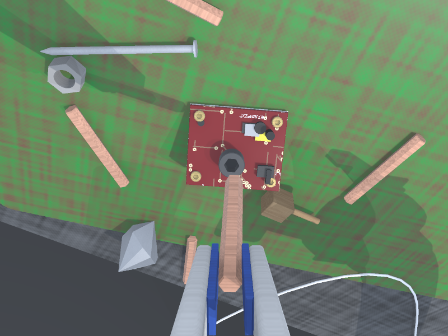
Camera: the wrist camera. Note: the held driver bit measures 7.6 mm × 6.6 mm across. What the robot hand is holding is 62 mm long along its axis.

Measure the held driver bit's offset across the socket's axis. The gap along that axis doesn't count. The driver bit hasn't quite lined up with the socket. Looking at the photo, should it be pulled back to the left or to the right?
It should be pulled back to the left.

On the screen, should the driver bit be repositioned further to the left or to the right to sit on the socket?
It should be repositioned further to the left.

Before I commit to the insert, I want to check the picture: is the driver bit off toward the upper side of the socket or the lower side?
It's off toward the upper side in the picture.

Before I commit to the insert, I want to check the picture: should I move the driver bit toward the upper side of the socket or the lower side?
Move it toward the lower side in the picture.

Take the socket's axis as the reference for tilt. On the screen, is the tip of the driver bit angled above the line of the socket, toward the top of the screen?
Yes

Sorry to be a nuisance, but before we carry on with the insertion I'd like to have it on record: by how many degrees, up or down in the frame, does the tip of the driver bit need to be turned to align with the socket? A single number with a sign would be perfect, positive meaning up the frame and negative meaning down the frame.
-14°

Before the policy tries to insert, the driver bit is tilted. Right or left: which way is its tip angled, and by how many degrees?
Right, 2 degrees
